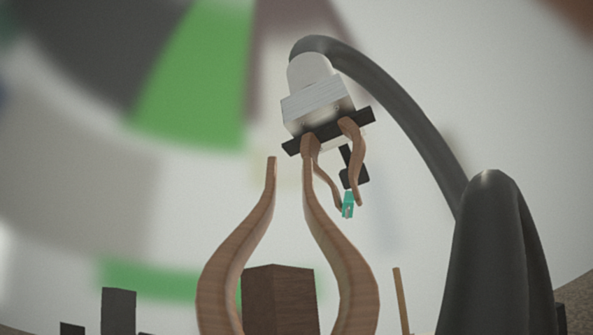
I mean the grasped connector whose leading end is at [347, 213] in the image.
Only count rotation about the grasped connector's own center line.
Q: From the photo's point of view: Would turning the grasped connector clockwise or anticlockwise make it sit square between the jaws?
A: Anticlockwise
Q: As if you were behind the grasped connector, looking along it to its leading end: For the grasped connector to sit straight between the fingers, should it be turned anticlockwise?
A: No
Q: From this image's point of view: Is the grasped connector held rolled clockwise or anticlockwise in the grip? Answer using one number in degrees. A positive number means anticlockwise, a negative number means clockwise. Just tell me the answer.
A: -27
